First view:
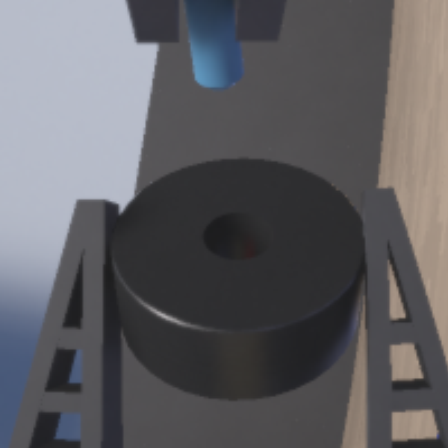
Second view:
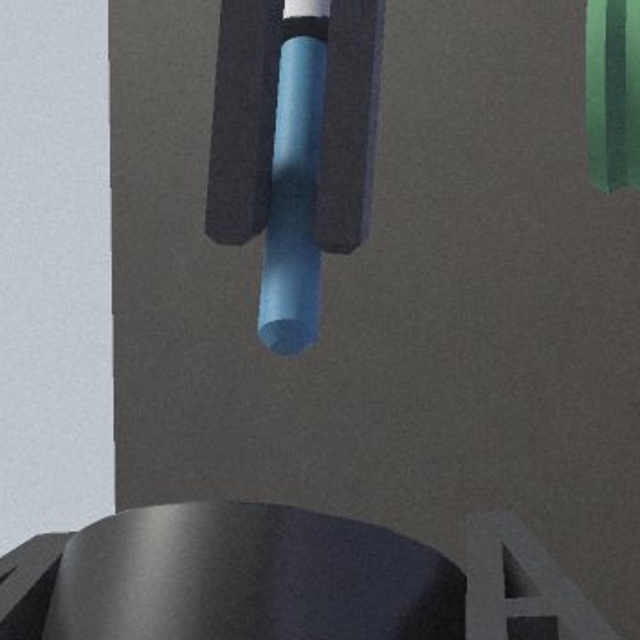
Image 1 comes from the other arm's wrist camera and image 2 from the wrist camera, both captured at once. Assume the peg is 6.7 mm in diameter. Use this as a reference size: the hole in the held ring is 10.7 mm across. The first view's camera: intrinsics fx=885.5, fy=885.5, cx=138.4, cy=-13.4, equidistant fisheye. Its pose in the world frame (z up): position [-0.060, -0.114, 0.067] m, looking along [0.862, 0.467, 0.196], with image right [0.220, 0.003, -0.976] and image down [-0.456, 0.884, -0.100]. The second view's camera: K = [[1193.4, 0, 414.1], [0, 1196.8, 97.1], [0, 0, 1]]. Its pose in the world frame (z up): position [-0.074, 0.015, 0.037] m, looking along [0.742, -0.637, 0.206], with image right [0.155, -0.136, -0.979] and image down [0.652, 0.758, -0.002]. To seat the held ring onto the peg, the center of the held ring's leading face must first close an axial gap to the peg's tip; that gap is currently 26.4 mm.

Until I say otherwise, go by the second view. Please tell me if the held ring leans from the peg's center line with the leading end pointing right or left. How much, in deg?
4 degrees right

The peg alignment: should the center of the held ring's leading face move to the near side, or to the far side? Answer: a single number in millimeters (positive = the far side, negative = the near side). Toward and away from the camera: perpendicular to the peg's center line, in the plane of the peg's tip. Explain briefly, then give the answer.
The second view: leading end at x=269, y=582, peg at x=287, y=347
The first view: leading end at x=238, y=235, peg at x=220, y=83
Let g be the gap along the axis, d the offset away from the second view's camera, and s the offset to the right in the second view
s ≈ -0.3 mm
In the second view it looks 21.9 mm out along the axis: 0.87 g + 0.49 d = 21.9
In the first view it looks 23.4 mm out along the axis: 0.84 g - 0.54 d - 0.03 s = 23.4
Solving: g = 26.4 mm, d = -2.2 mm
Answer: +2.2

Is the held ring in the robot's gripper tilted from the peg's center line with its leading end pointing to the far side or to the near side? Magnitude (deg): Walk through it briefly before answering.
If it were straight, the held ring would be seen about 71° from end-on
It's seen about 72° from end-on
Its tail end leans 72 - 71 = 1° to the far side, so its leading end points to the near side
Answer: 1 degree to the near side

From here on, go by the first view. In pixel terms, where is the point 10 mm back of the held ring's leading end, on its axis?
x=238, y=280

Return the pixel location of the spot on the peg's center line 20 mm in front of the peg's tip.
x=234, y=195

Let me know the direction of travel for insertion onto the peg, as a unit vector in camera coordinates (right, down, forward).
[-0.15, -0.89, -0.43]

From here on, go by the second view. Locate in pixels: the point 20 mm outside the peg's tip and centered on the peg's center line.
x=276, y=524

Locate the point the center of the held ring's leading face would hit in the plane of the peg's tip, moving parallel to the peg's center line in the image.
x=285, y=337

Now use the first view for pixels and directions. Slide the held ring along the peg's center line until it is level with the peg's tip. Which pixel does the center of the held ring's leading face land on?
x=220, y=91
